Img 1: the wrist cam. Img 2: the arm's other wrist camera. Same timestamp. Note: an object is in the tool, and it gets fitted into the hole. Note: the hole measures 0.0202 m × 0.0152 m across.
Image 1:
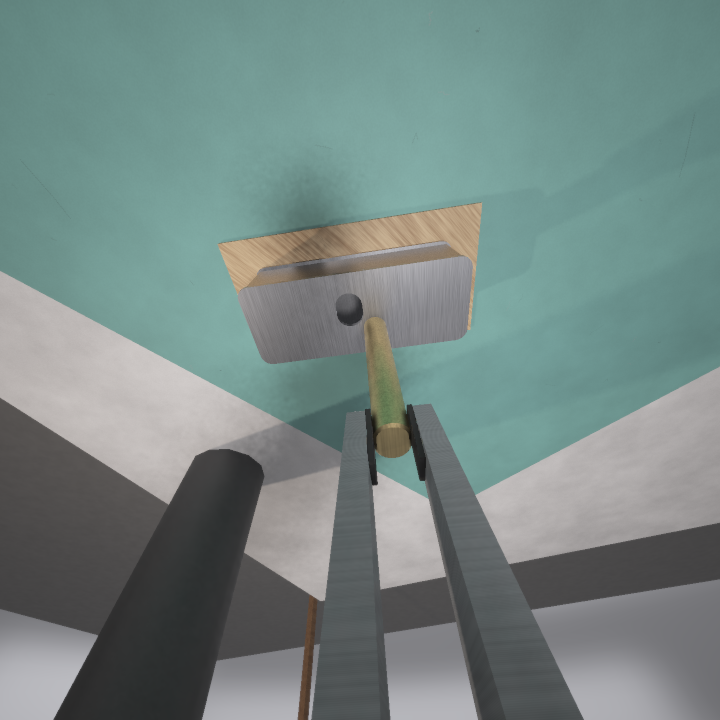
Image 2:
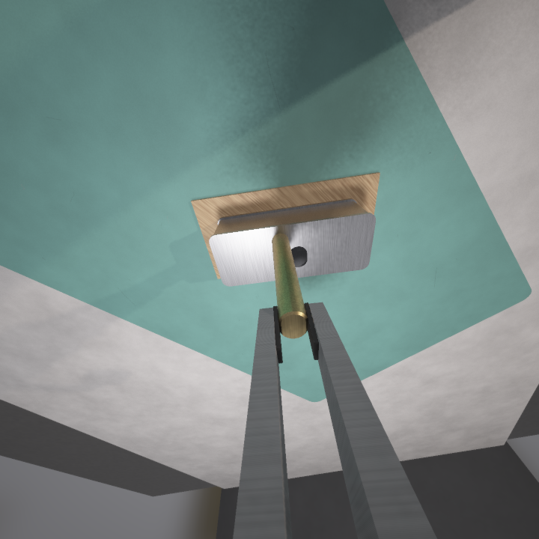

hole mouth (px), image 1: (349, 310)
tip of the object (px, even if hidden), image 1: (375, 330)
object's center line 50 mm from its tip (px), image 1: (383, 382)
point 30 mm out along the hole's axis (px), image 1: (349, 335)
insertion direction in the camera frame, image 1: [-0.03, -0.56, 0.83]
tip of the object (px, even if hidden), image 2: (280, 243)
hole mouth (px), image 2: (298, 257)
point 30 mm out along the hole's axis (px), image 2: (304, 278)
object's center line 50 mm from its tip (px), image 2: (286, 281)
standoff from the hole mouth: 0 mm
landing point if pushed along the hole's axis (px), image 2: (280, 243)
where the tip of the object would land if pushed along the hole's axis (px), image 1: (375, 330)
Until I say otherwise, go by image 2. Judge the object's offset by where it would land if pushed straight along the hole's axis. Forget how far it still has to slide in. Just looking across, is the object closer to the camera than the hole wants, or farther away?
closer
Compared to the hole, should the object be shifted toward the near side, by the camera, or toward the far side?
Toward the far side, 16 mm.
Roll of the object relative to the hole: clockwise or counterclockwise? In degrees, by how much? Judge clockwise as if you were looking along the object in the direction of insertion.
clockwise, 1 degree
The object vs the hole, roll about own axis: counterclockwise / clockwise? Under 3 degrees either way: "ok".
ok
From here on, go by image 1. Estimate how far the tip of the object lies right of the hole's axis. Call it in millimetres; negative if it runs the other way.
14
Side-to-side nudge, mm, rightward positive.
-14 mm
